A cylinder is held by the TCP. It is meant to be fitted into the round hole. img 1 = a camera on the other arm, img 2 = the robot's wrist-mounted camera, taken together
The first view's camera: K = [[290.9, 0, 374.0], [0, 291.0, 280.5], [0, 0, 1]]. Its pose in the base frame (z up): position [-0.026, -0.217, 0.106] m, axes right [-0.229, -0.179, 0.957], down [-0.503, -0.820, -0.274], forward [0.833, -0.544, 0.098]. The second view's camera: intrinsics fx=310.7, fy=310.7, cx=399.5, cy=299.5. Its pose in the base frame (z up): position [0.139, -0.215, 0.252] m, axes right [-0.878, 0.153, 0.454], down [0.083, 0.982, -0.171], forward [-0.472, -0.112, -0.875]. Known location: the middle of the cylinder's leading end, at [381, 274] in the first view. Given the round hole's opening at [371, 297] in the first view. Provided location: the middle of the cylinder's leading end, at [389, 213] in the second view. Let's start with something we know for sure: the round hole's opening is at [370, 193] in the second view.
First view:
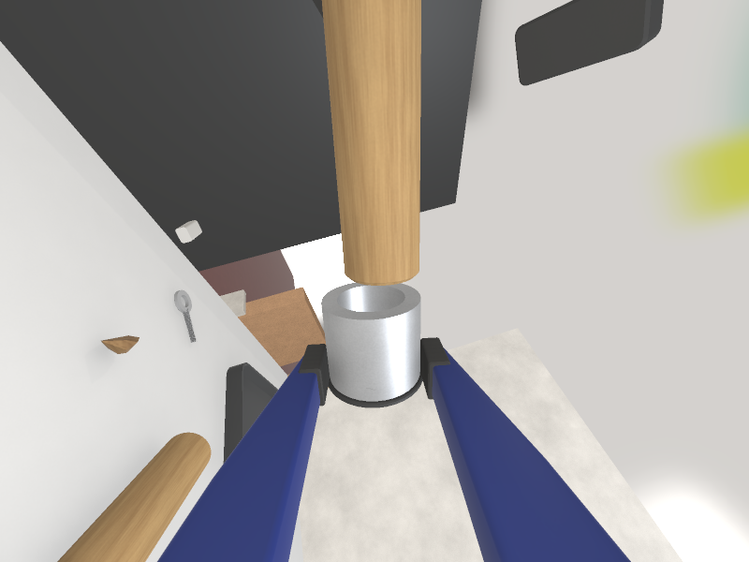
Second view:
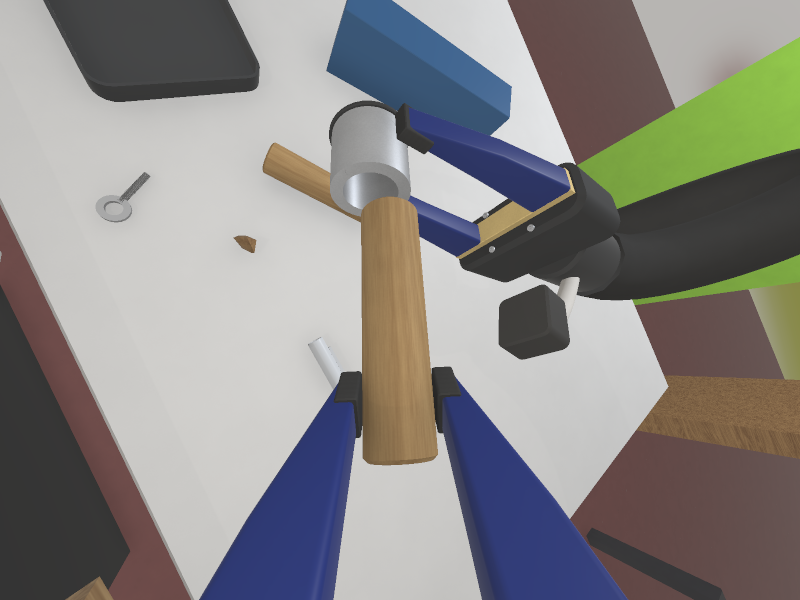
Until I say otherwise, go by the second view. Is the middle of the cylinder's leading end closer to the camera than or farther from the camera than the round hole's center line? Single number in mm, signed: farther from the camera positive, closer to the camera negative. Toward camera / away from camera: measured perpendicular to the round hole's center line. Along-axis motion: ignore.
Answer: +0.4

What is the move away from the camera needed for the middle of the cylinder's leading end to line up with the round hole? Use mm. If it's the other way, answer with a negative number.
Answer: -0.4
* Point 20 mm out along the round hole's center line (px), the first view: [368, 250]
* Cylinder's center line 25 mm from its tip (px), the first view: [379, 206]
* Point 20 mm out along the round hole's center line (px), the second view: [371, 225]
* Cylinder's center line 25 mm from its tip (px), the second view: [391, 257]
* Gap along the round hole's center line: 12.4 mm
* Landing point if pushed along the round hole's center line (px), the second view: [388, 193]
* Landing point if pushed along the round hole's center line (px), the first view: [383, 304]
